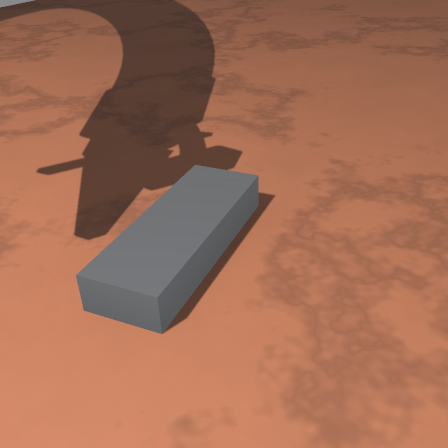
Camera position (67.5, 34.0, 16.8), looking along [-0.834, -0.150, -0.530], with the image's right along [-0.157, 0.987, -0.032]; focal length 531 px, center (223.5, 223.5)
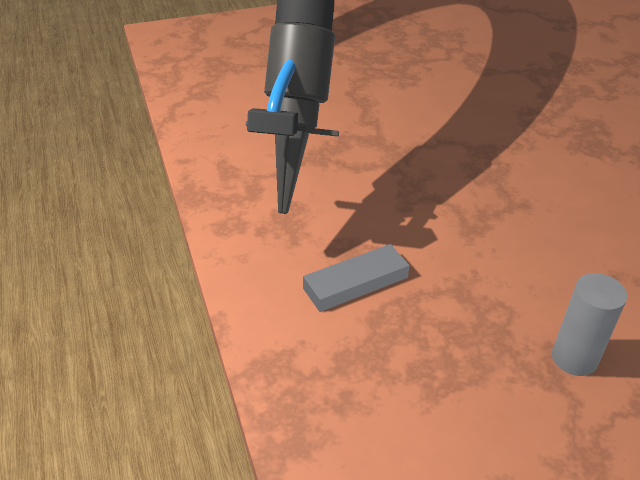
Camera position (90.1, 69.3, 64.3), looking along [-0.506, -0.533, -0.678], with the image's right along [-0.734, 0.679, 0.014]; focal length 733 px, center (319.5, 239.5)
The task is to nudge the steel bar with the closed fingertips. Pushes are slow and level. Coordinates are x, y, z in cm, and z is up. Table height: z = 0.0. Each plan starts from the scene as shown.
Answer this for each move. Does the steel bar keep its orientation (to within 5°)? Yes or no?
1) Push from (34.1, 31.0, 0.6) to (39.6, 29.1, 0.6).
Yes
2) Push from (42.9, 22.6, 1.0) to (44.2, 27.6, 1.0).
Yes
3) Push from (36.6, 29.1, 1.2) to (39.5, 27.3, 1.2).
No
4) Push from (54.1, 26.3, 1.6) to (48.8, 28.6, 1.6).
No
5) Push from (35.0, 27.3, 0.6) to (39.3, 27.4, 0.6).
Yes
